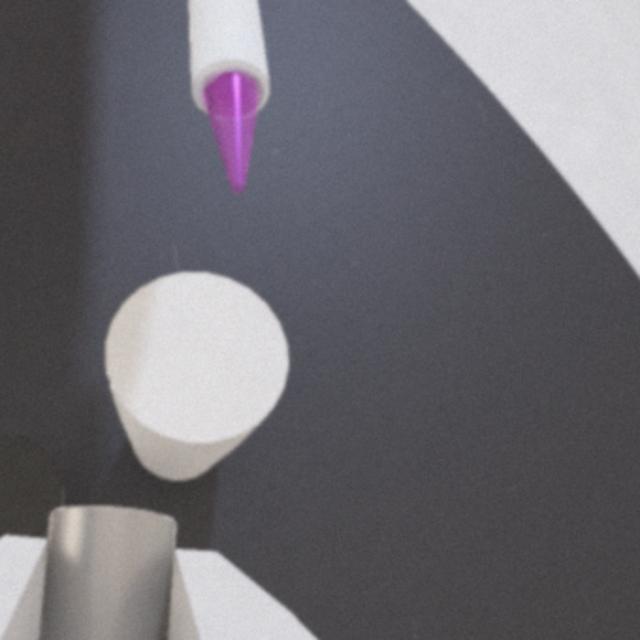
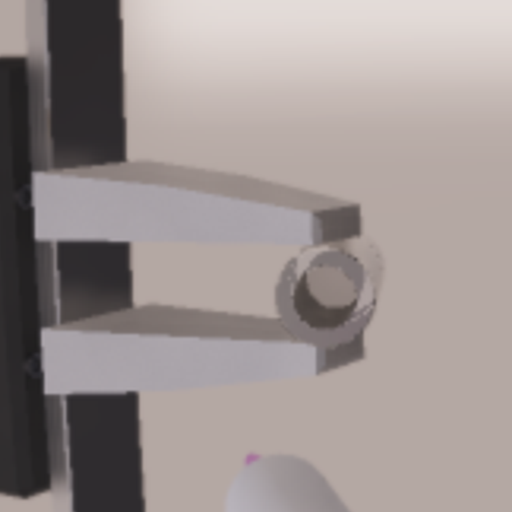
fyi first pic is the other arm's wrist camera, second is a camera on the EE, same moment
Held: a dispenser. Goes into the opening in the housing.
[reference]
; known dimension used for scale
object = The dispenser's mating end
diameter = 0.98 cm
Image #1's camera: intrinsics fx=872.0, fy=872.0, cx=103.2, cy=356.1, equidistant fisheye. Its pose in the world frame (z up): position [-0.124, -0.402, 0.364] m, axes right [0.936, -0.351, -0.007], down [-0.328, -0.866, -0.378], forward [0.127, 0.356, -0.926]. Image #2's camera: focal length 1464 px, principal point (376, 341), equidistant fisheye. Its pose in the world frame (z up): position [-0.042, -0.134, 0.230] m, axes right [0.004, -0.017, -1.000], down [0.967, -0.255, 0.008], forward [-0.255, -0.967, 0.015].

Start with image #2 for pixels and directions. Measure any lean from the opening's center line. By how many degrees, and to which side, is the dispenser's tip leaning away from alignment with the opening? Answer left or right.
15.2 degrees, left
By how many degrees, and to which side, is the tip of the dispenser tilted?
15.2° to the left
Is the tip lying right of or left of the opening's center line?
left
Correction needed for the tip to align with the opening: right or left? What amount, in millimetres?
6.4 mm right
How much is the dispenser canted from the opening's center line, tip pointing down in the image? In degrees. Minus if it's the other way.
1.5
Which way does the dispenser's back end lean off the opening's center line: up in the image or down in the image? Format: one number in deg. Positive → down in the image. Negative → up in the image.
-1.5
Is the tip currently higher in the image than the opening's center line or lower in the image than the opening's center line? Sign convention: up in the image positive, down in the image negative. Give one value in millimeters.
-15.6
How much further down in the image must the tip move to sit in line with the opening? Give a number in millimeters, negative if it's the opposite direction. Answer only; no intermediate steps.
-15.6
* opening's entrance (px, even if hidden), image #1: (113, 517)
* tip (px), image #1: (238, 189)
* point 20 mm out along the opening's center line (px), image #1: (123, 384)
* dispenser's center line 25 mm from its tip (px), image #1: (230, 92)
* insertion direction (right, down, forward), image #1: [-0.08, 0.94, -0.34]
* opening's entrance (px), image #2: (324, 298)
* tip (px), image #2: (252, 460)
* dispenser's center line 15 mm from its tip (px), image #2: (267, 486)
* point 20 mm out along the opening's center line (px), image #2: (314, 317)
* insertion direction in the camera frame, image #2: [0.05, -0.18, 0.98]
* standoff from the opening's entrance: 50.9 mm
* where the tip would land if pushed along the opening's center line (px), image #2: (289, 385)
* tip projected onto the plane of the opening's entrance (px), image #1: (228, 517)
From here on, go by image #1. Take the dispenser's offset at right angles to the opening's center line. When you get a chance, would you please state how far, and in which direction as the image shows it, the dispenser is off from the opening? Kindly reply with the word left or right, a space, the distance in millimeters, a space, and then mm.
right 15.8 mm
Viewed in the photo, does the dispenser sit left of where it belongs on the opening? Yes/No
No
